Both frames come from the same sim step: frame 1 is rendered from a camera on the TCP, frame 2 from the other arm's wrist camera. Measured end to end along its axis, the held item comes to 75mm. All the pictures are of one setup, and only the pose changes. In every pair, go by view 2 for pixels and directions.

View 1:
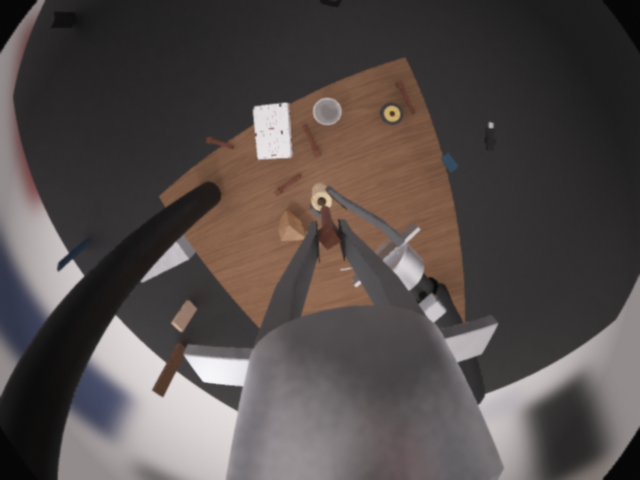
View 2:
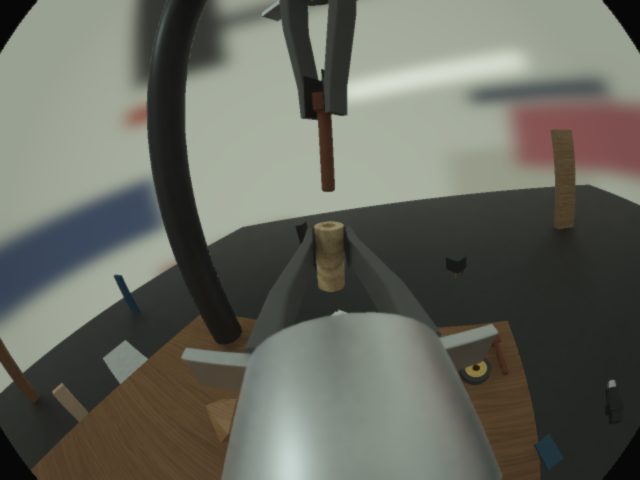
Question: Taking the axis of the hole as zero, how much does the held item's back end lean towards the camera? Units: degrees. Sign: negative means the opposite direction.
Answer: 0
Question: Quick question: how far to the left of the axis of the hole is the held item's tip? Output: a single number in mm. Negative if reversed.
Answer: -1
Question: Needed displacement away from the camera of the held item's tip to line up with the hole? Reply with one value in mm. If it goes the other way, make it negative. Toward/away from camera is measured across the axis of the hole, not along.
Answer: 3
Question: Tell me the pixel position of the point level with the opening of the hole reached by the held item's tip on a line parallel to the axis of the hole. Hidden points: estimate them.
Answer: [330, 226]
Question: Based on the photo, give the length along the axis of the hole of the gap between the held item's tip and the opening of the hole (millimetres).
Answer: 28 mm

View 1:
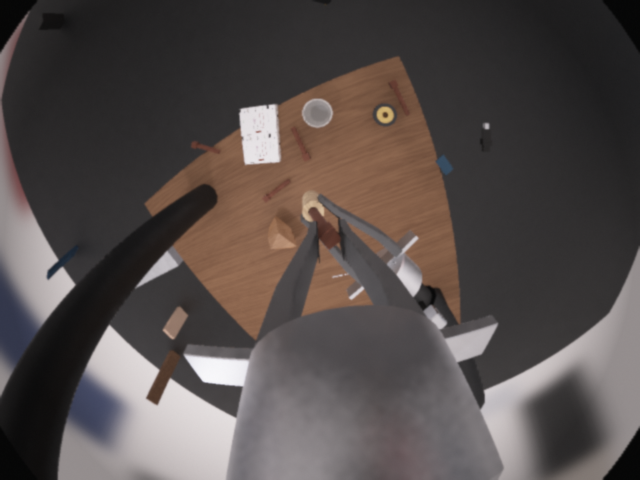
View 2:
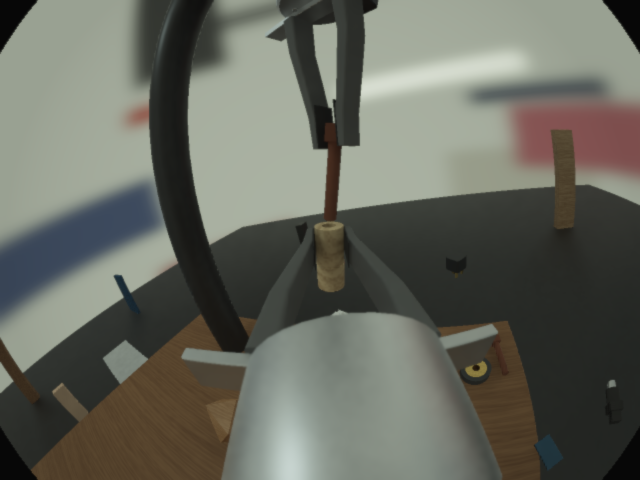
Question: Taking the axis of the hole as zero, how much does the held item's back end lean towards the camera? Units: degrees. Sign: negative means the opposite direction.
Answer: 5
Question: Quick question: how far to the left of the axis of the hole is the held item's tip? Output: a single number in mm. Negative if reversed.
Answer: -1
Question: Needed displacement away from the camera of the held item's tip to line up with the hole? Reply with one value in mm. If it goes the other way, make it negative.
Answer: -1
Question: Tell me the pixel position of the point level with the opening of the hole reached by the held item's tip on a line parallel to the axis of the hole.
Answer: [330, 225]
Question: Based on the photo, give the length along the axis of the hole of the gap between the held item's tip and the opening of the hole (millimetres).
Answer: 4 mm

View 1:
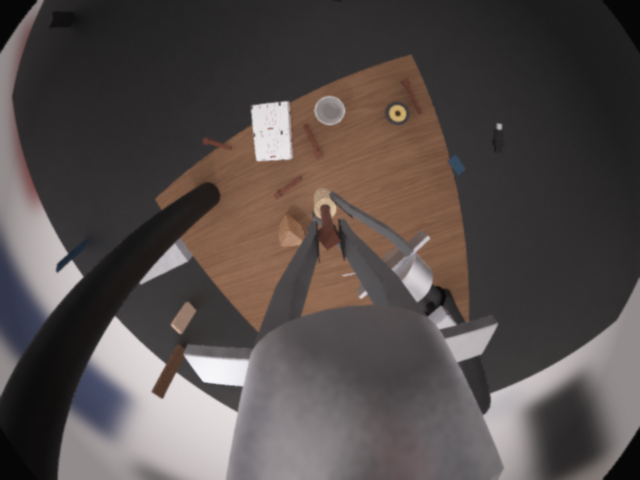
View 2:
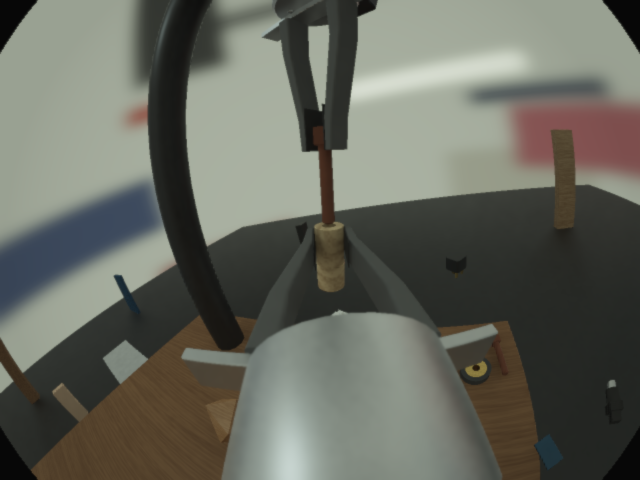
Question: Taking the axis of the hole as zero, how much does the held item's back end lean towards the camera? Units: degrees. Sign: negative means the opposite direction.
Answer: 0
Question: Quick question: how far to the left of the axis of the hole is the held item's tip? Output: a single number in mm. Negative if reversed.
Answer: 0
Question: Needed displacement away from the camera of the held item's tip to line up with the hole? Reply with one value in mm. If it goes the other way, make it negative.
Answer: 0
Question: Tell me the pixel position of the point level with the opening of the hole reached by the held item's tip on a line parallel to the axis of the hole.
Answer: [328, 225]
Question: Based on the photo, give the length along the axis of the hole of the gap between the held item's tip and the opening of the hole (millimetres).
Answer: 2 mm
